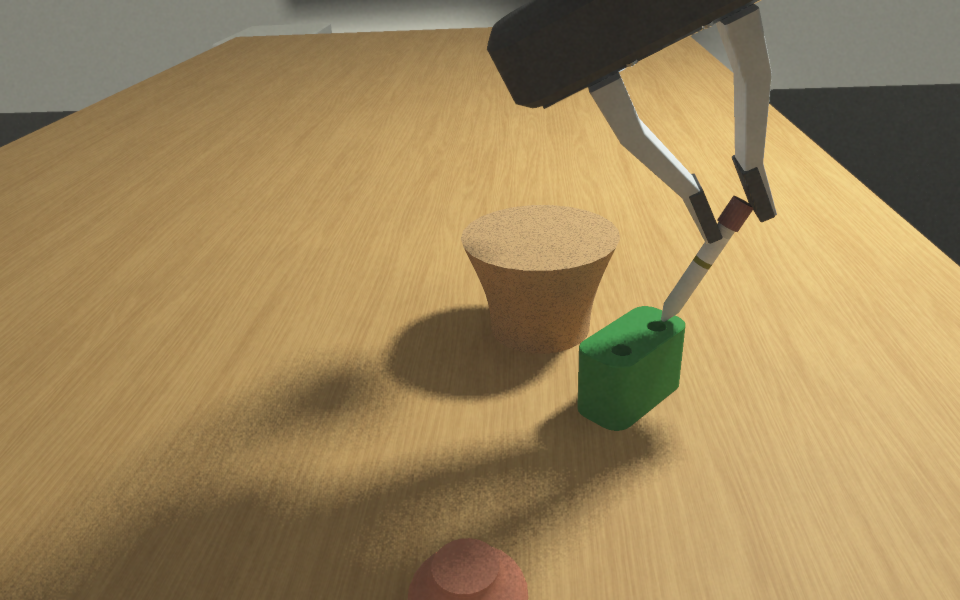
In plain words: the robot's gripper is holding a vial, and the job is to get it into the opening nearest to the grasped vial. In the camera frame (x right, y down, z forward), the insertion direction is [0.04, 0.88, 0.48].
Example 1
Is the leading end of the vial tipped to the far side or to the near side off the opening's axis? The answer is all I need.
Near side
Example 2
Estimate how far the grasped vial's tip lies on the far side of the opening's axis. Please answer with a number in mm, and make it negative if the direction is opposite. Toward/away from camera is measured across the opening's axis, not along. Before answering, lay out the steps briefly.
Leading end at [662, 320], opening at [656, 326]
Gap along the axis ≈ 0.7 mm
Pushed straight in, it lands at [662, 321]
Its miss has a component of 5.0 px to the far side
Scale that way ≈ 0.94 px/mm
Offset = 5.0 / 0.94 = 5.3 mm
Final answer: 5.3
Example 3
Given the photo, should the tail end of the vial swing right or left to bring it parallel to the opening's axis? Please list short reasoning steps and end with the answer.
Leading end at [662, 320]
50 mm back along its center line: [714, 245]
If it were straight, that would be at [670, 238]
The difference has a component of 45.1 px right
At about 1.99 px/mm, that's 45.1 / 1.99 = 22.7 mm
Its tail end leans asin(22.7 / 50) = 27° that way, so its leading end points left
Final answer: Left
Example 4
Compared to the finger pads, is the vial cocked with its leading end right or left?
Left
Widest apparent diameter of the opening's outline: 20 px
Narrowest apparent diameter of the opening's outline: 10 px
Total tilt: 29°
